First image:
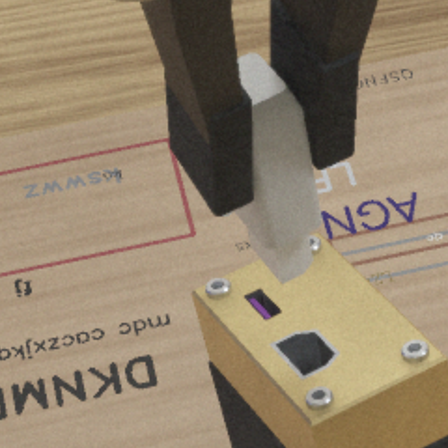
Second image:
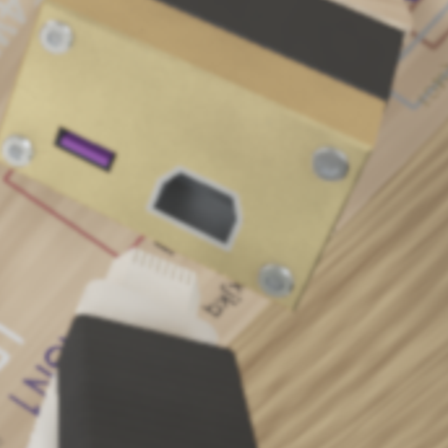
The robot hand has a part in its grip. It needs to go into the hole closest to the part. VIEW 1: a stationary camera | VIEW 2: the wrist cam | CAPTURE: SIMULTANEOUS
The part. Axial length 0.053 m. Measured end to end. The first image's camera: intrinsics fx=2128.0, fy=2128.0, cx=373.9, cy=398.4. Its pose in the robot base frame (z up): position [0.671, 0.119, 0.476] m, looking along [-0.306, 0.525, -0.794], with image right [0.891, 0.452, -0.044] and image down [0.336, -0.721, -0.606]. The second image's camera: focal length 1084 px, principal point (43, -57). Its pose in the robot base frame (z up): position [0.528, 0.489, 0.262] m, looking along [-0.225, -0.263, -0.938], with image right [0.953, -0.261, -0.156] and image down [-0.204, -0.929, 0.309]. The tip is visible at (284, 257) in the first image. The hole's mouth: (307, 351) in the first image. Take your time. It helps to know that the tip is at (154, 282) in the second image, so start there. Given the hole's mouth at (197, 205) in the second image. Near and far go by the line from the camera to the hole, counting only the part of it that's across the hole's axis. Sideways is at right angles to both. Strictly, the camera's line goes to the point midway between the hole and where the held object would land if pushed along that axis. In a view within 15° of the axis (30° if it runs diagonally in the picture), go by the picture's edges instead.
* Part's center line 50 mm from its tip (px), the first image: (251, 90)
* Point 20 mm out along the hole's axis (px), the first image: (291, 285)
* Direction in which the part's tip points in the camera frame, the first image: [0.11, 0.65, 0.75]
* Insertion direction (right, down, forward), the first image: [0.16, 0.75, 0.64]
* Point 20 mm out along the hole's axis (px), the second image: (168, 257)
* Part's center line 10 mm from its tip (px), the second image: (145, 320)
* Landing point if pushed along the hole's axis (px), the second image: (197, 205)
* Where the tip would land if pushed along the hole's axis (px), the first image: (307, 351)
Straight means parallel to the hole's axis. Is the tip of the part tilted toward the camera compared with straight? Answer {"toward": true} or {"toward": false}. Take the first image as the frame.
{"toward": false}
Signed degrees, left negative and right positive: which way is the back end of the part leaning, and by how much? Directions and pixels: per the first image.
+2°
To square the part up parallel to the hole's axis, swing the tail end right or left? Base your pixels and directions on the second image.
Left
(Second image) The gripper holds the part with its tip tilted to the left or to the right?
The tip is tilted to the left.
